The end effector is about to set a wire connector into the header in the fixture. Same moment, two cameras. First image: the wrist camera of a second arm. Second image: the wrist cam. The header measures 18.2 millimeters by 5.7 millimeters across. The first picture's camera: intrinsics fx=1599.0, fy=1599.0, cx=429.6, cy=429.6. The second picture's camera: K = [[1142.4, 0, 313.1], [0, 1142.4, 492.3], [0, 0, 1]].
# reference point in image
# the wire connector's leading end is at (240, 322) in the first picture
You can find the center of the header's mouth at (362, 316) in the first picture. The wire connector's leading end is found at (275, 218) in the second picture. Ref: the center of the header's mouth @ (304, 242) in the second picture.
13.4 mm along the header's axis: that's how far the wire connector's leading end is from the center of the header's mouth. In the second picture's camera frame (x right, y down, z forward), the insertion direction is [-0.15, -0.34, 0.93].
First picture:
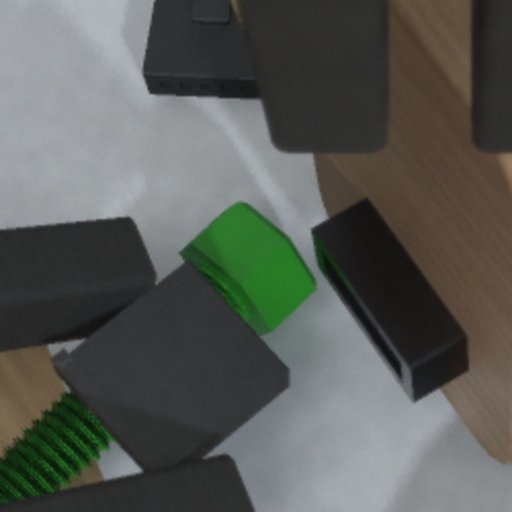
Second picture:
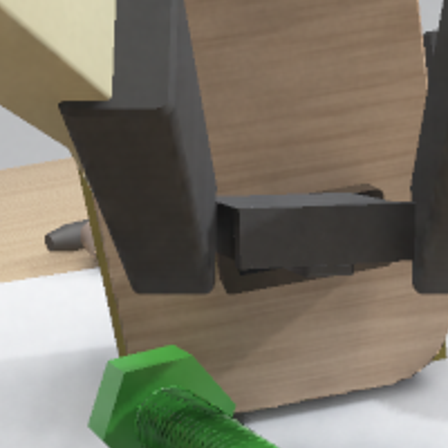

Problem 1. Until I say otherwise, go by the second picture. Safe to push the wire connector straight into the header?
Not yet. Tilt the wire connector's rear end 10° left, pivoting on its leading end. Roll it 9° counterclockwise, as seen from its rear end. Shift the wire connector 5 mm right and 5 mm down in the image. Then guide it straight in.
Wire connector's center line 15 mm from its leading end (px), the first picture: (140, 403)
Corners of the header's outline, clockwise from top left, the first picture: (321, 249), (401, 363), (403, 383), (325, 271)
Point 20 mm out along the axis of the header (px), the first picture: (217, 399)
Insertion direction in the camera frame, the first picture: [0.84, -0.50, 0.18]
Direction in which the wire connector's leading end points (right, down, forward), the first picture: [0.74, -0.63, 0.24]
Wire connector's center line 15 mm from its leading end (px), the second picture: (316, 231)
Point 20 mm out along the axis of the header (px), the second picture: (329, 265)
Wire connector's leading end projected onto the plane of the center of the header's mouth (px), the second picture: (263, 206)
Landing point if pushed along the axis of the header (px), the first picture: (338, 266)
